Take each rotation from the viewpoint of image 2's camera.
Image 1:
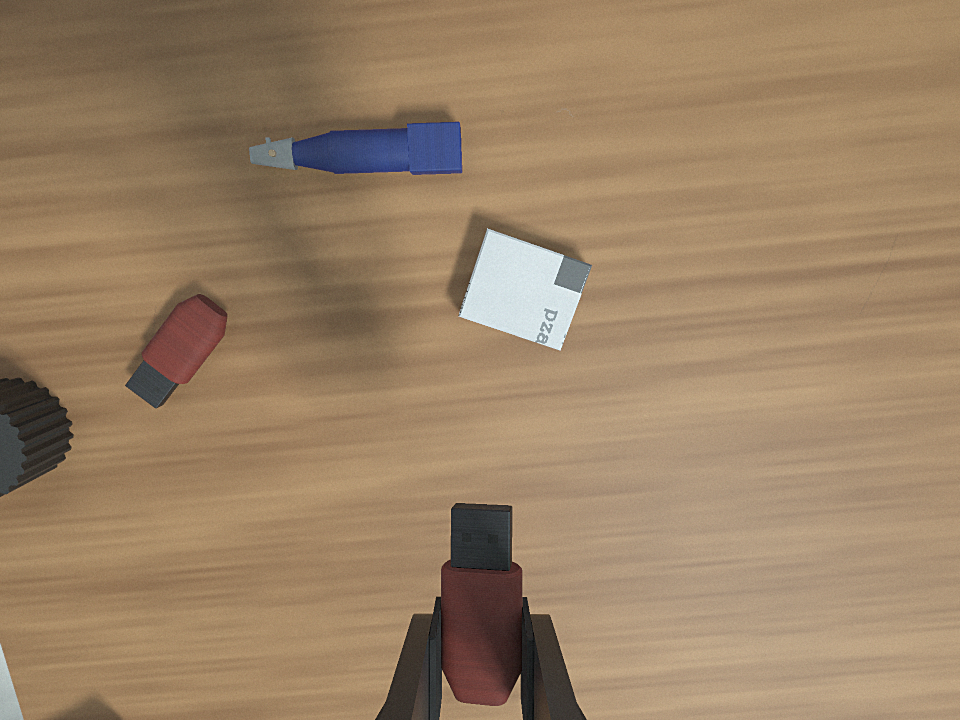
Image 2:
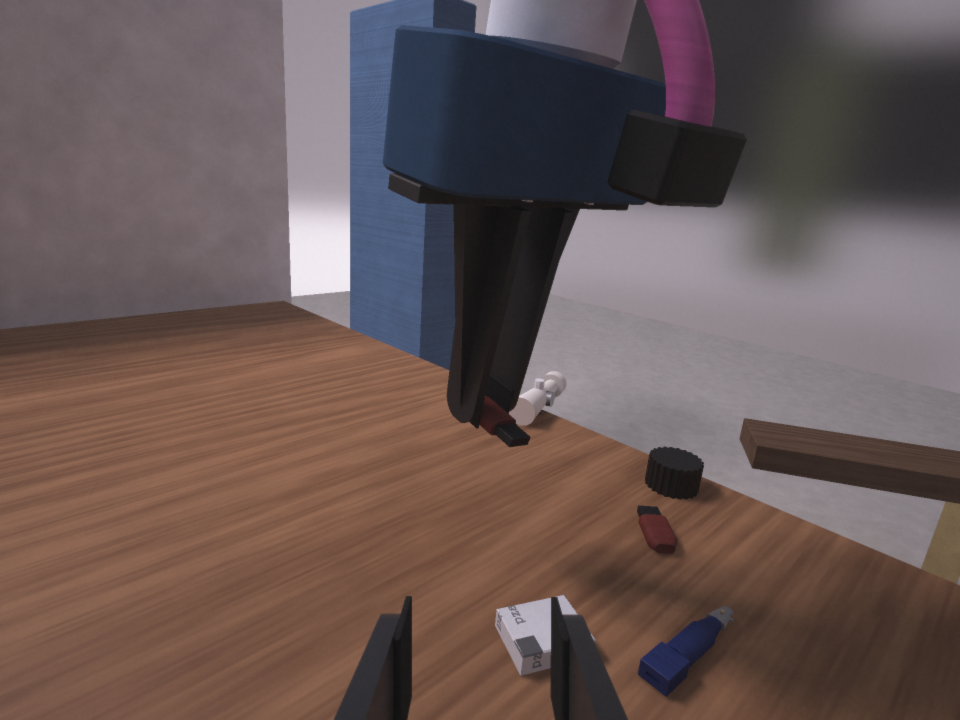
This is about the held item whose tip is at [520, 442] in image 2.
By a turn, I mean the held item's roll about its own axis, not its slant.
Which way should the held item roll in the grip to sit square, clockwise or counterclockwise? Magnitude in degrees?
9° counterclockwise

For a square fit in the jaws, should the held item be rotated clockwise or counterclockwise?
Counterclockwise
